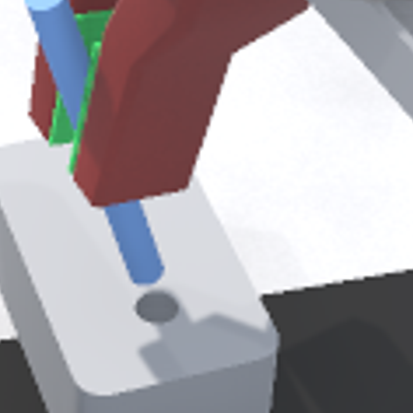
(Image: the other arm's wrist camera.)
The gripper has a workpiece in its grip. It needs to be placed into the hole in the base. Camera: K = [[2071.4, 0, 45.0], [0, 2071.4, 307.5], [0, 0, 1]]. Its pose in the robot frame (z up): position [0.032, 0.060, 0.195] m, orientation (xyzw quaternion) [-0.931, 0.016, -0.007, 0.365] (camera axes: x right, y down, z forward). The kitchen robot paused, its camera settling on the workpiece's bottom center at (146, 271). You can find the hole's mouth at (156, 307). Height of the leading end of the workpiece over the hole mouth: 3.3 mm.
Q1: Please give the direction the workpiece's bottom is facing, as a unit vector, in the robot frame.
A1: [0.26, 0.11, -0.96]

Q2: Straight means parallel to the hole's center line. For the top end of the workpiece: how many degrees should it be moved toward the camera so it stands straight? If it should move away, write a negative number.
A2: -8°

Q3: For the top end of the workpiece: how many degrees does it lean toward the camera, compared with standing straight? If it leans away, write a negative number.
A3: +8°

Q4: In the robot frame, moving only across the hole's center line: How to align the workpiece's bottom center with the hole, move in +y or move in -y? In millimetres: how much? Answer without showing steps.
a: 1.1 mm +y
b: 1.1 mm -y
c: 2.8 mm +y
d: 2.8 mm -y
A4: d

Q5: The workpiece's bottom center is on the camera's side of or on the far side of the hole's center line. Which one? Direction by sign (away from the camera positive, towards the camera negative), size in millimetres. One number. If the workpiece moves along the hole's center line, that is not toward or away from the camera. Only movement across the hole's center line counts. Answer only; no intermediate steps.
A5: +2.6

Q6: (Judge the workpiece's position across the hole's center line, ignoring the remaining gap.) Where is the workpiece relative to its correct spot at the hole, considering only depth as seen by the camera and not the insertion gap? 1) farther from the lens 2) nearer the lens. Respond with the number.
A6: 1

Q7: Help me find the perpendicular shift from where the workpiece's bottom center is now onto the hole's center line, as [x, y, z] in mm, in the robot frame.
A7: [1.1, -2.8, 0.0]

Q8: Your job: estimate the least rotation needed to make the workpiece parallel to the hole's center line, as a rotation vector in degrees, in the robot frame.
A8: [-6, 15, 0]

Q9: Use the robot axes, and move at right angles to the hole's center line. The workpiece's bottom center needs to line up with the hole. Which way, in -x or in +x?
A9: +x

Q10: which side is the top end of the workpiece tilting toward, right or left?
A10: left

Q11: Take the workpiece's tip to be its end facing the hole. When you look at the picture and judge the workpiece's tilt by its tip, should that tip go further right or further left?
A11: The tip should go further left.

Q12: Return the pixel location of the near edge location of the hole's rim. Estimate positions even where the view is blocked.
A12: (155, 323)

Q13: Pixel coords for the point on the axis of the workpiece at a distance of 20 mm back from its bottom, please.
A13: (107, 164)

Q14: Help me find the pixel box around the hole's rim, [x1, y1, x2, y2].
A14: [135, 292, 178, 323]

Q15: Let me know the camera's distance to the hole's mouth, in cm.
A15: 24.3 cm

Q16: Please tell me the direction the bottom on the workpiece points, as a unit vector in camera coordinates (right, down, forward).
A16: [0.25, 0.57, 0.78]

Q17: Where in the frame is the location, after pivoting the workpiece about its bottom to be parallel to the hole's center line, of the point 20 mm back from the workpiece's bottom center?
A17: (153, 145)

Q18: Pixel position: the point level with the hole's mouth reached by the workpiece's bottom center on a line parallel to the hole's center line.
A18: (145, 290)

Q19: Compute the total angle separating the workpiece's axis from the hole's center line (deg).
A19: 16
